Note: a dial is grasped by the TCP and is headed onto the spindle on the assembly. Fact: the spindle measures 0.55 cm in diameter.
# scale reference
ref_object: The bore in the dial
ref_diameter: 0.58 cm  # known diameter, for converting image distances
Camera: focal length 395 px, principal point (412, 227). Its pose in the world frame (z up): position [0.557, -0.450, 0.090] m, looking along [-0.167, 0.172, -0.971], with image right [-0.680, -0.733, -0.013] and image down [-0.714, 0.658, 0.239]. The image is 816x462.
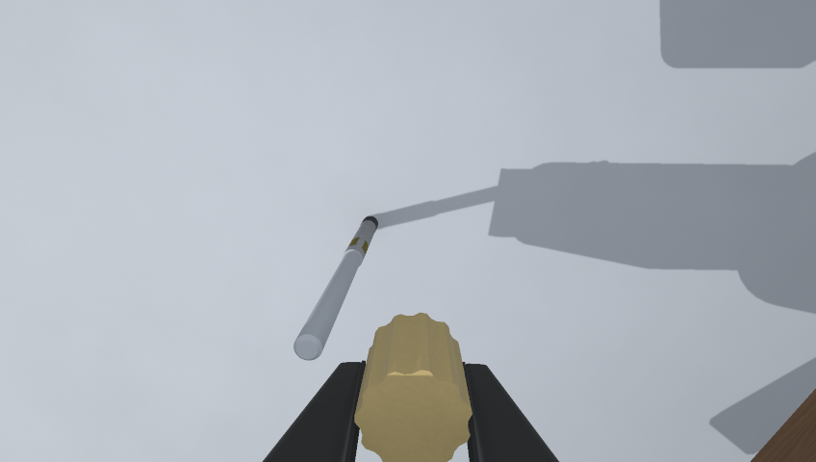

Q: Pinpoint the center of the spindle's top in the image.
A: (307, 349)

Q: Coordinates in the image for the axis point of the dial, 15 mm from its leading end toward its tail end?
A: (413, 409)

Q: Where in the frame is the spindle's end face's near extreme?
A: (309, 340)

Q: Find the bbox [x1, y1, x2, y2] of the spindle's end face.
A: [296, 340, 317, 359]

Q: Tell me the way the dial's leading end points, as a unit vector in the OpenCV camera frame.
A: [0.01, -0.24, 0.97]

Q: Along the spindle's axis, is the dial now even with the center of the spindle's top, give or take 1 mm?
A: Yes

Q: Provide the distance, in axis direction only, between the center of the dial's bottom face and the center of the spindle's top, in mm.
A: 0.1 mm

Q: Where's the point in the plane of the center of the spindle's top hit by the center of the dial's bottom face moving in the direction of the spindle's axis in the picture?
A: (414, 353)

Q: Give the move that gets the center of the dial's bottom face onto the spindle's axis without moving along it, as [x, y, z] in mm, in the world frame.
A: [14.0, 14.2, 0.0]

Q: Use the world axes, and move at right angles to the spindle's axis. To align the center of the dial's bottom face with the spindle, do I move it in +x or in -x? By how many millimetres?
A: +x, 14.0 mm

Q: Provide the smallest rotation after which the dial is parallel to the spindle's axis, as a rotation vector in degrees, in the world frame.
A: [0, 0, 0]

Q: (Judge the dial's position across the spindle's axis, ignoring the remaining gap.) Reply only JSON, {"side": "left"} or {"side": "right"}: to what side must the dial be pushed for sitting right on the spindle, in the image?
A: {"side": "left"}

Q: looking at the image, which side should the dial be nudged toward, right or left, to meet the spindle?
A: left

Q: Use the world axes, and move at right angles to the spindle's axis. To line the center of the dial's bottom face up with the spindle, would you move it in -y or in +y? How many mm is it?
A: +y, 14.2 mm
